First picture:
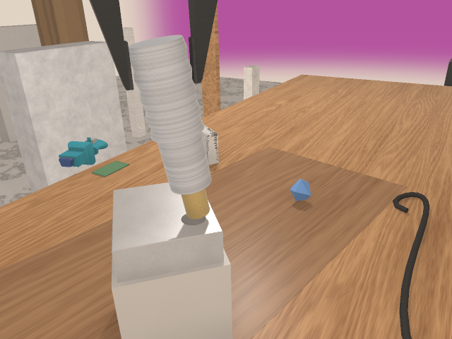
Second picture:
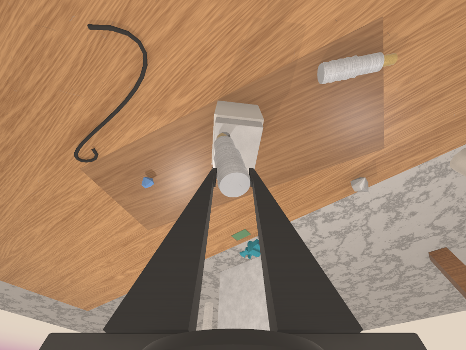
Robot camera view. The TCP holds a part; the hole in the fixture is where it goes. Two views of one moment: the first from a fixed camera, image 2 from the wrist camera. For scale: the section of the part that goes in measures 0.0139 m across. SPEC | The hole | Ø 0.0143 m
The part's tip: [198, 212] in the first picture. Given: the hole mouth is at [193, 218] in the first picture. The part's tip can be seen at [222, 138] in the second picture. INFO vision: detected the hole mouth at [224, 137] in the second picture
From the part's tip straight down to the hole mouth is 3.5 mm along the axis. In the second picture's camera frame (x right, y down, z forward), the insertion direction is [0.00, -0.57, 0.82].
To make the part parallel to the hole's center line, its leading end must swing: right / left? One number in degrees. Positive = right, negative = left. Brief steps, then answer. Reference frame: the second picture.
Leading end at [222, 138]
50 mm back along its center line: [227, 158]
If it were straight, that would be at [219, 158]
The difference has a component of 7.7 px right
At about 0.99 px/mm, that's 7.7 / 0.99 = 7.8 mm
Its rear end leans asin(7.8 / 50) = 9° that way, so its leading end points left
Answer: 9

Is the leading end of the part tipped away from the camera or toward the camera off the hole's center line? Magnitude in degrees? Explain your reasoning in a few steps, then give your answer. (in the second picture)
Leading end at [222, 138]
50 mm back along its center line: [227, 158]
If it were straight, that would be at [219, 158]
The difference has a component of 1.0 px toward the camera
At about 0.86 px/mm, that's 1.0 / 0.86 = 1.2 mm
Its rear end leans asin(1.2 / 50) = 1° that way, so its leading end points away from the camera
Answer: away, 1°

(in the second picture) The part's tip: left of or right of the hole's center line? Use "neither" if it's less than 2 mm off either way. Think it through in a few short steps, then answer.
Leading end at [222, 138], hole at [224, 137]
Gap along the axis ≈ 3.5 mm
Pushed straight in, it lands at [222, 137]
Its miss has a component of 2.5 px left
Scale that way ≈ 0.8 px/mm
Offset = 2.5 / 0.8 = 3.1 mm
Answer: left
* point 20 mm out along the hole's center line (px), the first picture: [191, 187]
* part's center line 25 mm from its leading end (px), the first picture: [188, 174]
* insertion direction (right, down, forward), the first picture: [0.02, 0.91, 0.41]
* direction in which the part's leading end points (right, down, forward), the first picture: [0.17, 0.87, 0.46]
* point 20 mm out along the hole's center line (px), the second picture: [224, 144]
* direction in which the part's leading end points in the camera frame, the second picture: [-0.16, -0.56, 0.81]
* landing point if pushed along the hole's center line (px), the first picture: [198, 217]
